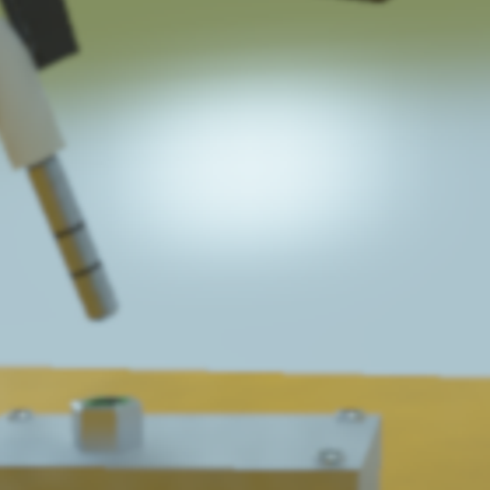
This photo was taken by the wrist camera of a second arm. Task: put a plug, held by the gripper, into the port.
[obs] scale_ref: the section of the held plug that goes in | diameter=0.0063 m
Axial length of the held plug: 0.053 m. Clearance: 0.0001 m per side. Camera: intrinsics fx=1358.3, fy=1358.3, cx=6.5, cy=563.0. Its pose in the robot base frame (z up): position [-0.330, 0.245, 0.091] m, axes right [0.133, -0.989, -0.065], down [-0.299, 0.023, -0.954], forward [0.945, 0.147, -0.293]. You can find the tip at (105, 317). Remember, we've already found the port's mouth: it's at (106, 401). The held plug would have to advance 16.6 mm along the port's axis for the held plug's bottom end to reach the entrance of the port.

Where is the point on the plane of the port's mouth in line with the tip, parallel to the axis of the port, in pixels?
(109, 408)

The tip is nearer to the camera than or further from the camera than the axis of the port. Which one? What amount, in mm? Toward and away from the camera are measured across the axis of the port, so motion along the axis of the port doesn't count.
Hard to tell from this view: probably between 18 mm nearer and 2 mm nearer. A closer look or another angle would help.

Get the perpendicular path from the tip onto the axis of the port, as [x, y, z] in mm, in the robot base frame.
[7.2, 1.1, 0.0]

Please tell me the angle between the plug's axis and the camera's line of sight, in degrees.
78°

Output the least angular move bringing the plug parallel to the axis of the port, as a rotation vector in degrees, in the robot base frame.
[19, 7, 0]

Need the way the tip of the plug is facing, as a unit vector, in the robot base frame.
[0.12, -0.33, -0.94]

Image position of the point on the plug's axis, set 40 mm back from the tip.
(16, 102)

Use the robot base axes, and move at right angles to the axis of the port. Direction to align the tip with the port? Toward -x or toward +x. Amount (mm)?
Can't tell exactly from this view: somewhere between 4 mm -x and 10 mm +x. A closer look or another angle would help.

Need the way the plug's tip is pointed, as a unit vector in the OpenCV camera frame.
[0.40, 0.85, 0.34]

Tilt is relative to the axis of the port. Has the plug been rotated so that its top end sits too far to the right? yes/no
no

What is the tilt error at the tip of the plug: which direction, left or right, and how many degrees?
Right, 20°

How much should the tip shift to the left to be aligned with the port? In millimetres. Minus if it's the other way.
1
